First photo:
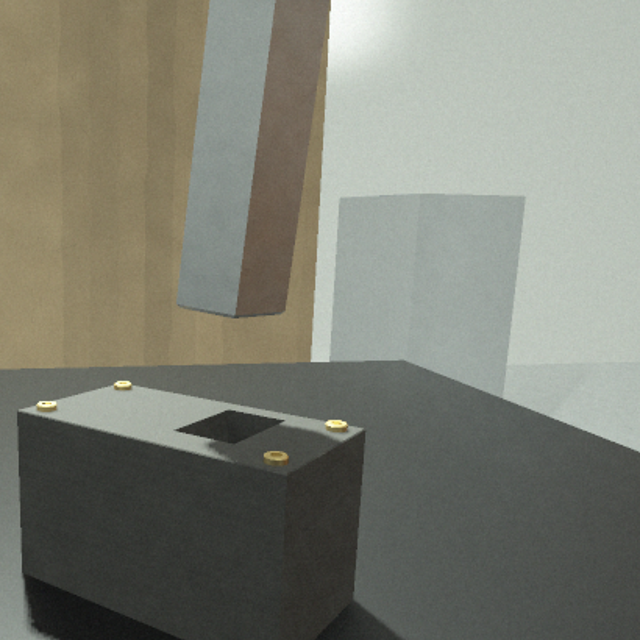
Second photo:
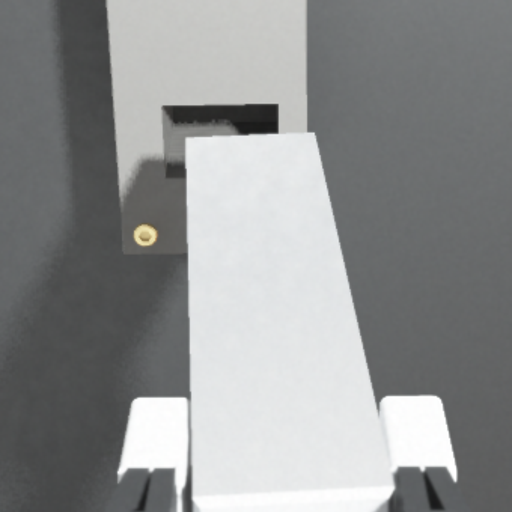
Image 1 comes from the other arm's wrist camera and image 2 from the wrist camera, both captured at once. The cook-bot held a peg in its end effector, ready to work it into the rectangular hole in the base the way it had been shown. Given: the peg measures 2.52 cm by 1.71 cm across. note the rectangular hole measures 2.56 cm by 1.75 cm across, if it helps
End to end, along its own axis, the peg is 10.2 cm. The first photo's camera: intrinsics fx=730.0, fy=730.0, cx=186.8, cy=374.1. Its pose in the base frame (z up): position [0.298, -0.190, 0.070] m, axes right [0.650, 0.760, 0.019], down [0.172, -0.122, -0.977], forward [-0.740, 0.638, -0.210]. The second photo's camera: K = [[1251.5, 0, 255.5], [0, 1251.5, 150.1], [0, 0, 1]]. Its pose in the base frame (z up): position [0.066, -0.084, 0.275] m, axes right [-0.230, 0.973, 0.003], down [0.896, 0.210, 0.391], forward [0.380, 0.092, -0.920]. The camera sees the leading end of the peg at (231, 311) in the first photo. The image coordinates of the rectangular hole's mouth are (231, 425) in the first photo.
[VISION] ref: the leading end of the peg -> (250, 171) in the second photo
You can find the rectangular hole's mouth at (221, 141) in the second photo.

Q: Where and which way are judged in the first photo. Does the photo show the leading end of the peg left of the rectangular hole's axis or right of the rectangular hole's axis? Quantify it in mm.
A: left, 0.8 mm

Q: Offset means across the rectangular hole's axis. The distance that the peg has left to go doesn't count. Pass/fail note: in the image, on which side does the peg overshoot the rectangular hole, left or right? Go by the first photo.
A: Left

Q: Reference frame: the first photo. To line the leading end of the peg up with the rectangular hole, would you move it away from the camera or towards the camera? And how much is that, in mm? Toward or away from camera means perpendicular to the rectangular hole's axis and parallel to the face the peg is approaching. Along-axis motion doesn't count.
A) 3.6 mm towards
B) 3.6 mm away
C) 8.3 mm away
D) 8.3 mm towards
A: D

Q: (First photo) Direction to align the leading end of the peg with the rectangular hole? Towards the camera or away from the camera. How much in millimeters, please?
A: towards, 8.3 mm

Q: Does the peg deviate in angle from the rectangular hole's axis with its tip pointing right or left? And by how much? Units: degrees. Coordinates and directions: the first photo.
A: left, 5°

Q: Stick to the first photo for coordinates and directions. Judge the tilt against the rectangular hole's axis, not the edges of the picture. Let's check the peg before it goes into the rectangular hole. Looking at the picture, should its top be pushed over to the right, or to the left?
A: Left
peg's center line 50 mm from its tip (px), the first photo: (258, 104)
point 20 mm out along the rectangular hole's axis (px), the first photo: (233, 346)
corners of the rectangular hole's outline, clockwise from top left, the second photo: (161, 105), (278, 103), (279, 176), (165, 178)
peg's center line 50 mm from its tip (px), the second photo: (267, 315)
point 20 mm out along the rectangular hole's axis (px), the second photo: (218, 178)
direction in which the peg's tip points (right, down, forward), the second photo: [-0.06, -0.46, 0.89]
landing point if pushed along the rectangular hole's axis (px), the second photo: (250, 120)
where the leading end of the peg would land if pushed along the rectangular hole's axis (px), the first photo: (228, 416)
